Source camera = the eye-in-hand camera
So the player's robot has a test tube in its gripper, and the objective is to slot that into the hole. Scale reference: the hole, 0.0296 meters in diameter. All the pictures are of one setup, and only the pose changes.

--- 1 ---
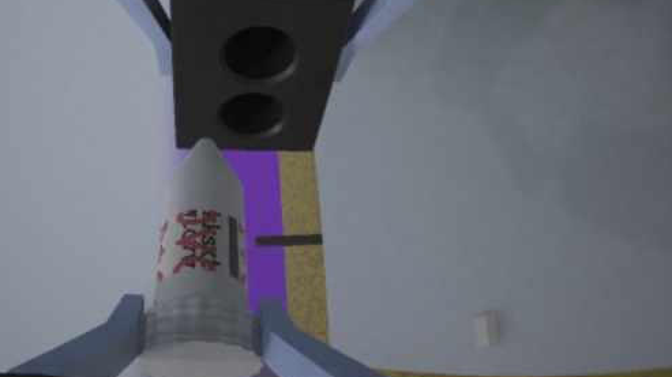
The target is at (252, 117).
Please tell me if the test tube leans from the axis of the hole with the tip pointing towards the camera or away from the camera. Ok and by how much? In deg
away, 10 deg
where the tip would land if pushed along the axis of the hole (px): (207, 91)
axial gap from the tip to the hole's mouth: 29.5 mm

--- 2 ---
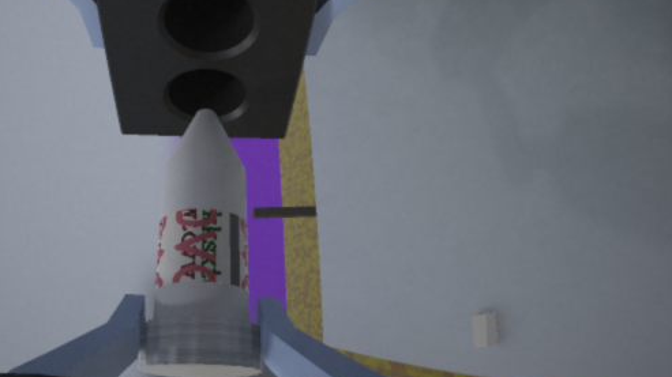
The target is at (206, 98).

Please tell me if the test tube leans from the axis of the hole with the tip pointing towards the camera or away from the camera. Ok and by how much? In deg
0 deg
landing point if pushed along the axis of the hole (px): (206, 98)
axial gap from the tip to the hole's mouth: 7.7 mm

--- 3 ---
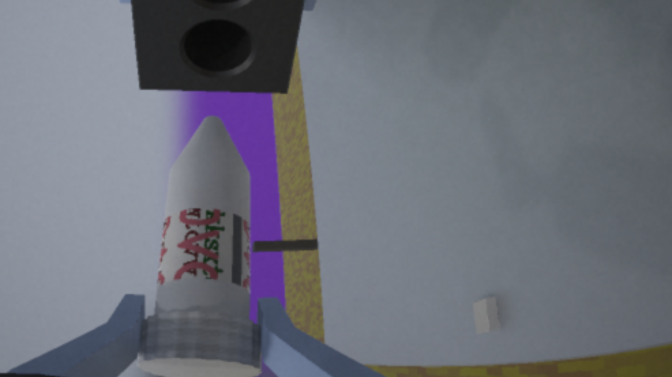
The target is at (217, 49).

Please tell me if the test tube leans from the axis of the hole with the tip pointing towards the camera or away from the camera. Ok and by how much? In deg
towards, 1 deg
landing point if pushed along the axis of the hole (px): (213, 53)
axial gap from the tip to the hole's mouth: 39.7 mm

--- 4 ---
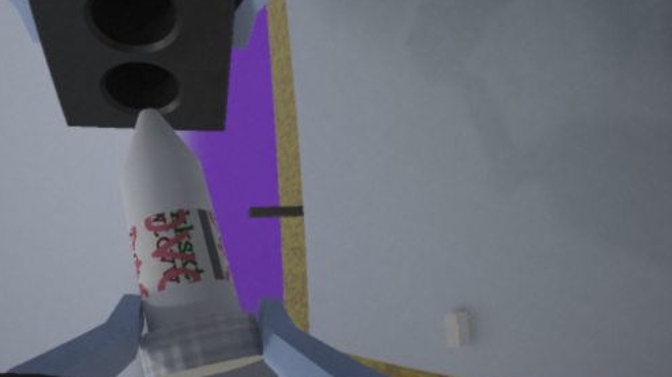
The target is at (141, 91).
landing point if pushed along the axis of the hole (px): (152, 83)
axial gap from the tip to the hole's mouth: 15.1 mm
